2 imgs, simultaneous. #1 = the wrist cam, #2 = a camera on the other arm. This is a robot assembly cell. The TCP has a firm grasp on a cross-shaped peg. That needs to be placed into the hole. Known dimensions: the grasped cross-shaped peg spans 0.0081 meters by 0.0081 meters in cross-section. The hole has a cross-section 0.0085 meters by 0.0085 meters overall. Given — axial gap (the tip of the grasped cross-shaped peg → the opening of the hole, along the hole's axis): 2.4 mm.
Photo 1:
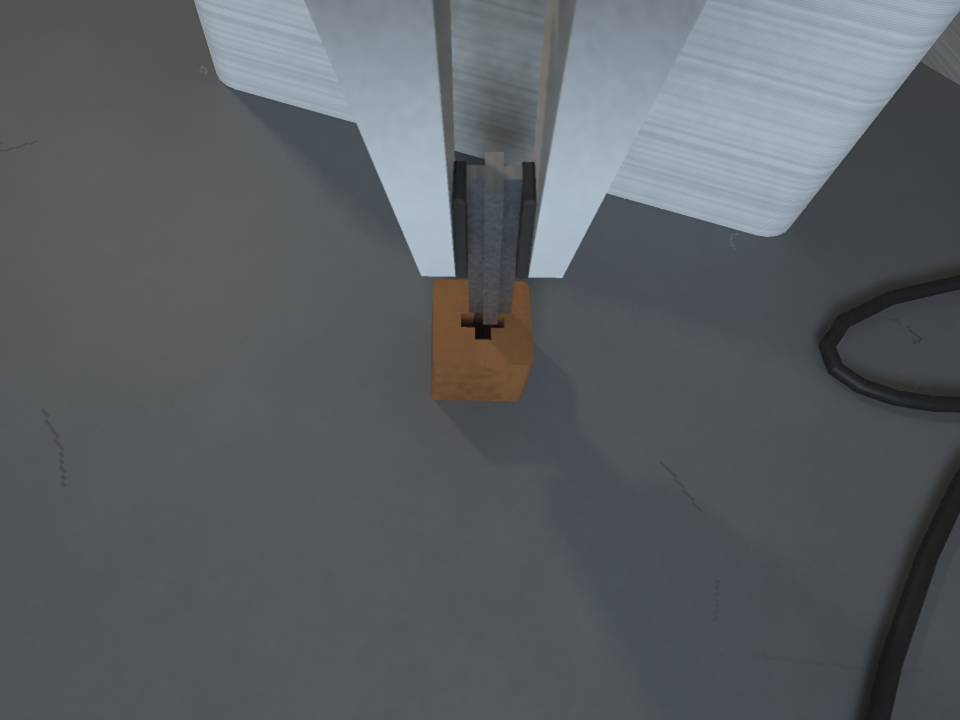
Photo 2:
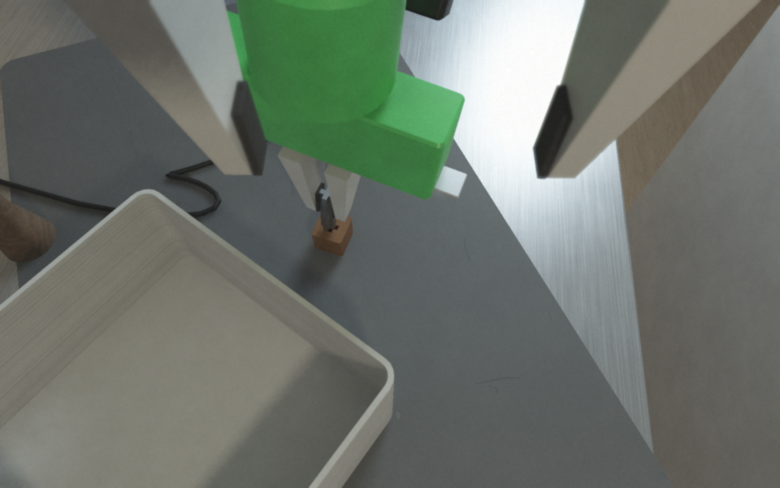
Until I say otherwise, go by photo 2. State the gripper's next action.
Swing the cross-shaped peg's rear end 4.2° left and 2.8° to the far side, pivoting on its leading end. Roll it 2.1° counterclockwise, as seen from its rear end. Shift the cross-shaped peg 2.0 mm right and 0.8 mm to the far side. Then push it straight in.
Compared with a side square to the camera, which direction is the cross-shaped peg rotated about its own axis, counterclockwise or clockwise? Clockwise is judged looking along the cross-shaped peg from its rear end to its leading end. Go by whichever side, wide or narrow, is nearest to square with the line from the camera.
Clockwise
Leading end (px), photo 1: (490, 306)
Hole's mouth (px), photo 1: (482, 320)
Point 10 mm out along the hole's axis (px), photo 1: (487, 291)
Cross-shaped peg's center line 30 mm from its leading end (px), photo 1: (493, 197)
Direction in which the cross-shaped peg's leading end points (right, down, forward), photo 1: [0.00, 0.48, 0.88]
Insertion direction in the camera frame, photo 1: [-0.09, 0.47, 0.88]
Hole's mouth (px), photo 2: (331, 226)
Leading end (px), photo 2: (328, 225)
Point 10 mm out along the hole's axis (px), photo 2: (330, 217)
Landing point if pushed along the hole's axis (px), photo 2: (328, 227)
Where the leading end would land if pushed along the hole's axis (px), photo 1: (488, 313)
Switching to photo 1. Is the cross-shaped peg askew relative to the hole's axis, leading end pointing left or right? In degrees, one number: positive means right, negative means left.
+5.0
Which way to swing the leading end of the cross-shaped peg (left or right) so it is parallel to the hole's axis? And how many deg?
Left, 5.0°
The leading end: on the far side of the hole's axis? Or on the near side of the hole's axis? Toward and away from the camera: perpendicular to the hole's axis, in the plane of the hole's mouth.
Far side
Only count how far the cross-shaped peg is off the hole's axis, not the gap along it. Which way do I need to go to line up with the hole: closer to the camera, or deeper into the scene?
Closer to the camera.
